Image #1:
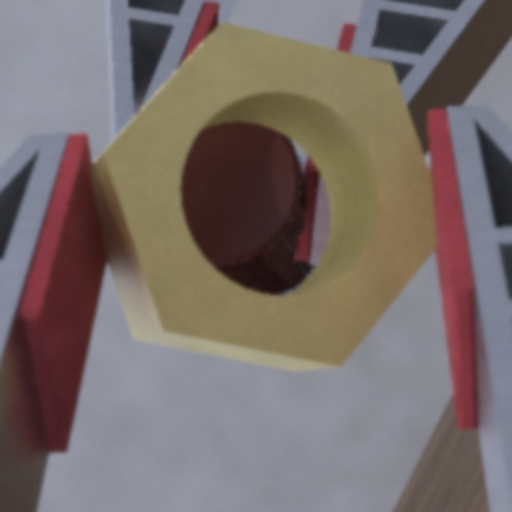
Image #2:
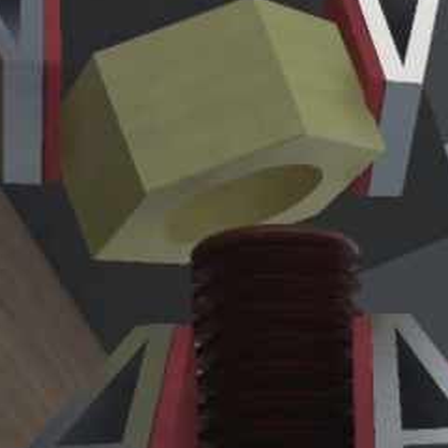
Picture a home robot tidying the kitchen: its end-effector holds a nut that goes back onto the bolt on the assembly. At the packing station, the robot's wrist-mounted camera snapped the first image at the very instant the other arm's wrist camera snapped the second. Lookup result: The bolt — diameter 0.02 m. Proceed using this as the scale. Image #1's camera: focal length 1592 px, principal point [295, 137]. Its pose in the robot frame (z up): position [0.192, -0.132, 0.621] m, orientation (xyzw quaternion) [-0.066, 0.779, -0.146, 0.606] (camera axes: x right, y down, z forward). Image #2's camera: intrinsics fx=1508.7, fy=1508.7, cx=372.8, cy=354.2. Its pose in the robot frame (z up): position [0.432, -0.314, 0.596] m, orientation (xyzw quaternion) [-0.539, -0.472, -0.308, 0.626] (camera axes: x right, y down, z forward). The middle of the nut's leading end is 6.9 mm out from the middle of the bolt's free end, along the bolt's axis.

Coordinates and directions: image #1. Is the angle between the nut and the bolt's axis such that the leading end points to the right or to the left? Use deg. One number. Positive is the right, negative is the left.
-19
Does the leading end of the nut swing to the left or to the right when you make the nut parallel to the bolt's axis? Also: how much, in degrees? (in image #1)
19° right
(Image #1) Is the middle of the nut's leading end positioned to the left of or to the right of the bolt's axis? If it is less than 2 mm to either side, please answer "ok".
right
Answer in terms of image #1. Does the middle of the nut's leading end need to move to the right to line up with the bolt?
no
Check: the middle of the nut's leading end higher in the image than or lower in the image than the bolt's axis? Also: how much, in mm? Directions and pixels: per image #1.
4.6 mm lower
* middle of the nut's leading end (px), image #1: [241, 213]
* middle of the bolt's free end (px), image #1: [218, 181]
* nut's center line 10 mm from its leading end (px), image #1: [264, 201]
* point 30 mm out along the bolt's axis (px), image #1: [185, 137]
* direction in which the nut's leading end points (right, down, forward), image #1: [-0.27, 0.17, 0.95]
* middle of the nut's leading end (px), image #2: [240, 204]
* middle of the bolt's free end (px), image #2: [274, 249]
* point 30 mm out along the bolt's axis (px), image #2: [267, 8]
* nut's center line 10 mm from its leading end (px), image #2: [211, 129]
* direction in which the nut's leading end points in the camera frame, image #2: [0.36, 0.92, -0.17]
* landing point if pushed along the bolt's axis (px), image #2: [241, 261]
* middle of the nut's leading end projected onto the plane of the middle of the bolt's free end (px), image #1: [246, 220]
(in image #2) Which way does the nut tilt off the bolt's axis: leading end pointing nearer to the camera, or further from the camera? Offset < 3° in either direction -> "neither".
neither
